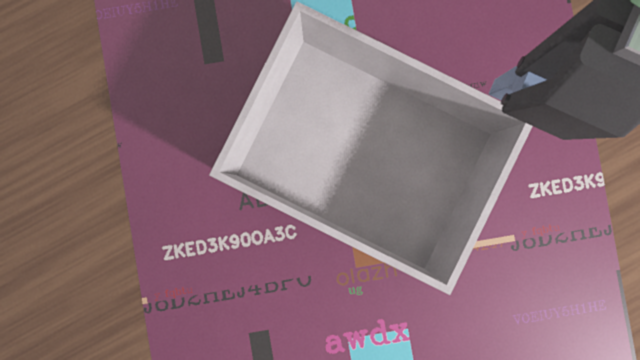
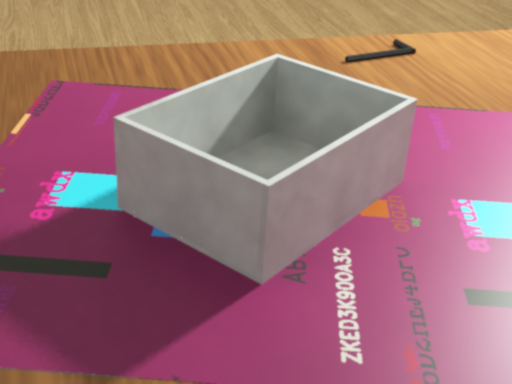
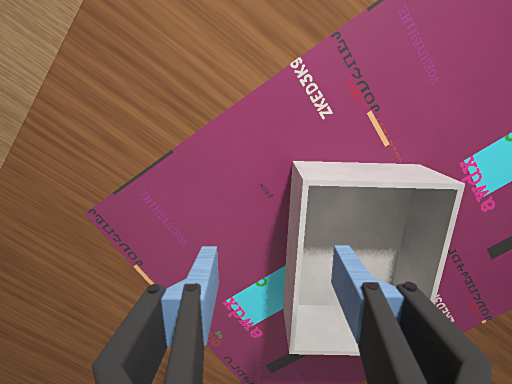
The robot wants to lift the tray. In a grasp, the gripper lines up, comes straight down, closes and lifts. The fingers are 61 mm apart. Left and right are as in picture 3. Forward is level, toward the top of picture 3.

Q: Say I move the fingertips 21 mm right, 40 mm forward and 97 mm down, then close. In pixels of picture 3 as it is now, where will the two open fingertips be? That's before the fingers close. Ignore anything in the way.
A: (256, 156) and (332, 155)

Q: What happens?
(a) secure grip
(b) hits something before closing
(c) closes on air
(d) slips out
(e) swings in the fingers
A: b
